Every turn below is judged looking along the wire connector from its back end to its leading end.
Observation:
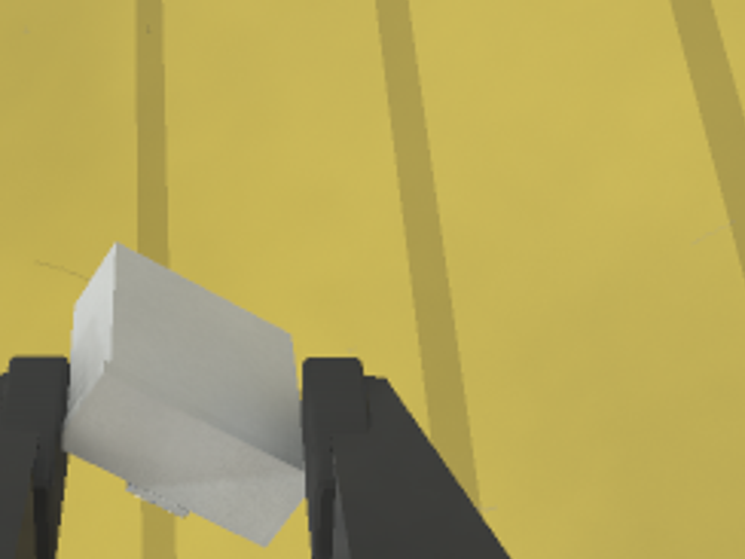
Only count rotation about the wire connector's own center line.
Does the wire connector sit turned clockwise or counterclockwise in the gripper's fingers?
Clockwise
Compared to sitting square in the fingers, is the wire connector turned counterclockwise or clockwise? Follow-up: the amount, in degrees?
31° clockwise
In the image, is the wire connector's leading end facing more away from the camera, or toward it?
Away
